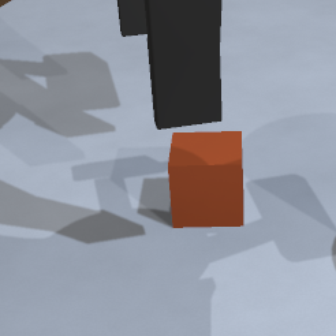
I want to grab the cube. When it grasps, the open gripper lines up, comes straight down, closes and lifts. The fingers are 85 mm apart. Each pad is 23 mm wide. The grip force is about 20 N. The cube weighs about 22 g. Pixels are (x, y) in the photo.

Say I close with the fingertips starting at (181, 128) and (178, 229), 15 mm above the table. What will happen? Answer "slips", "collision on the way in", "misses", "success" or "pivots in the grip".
success
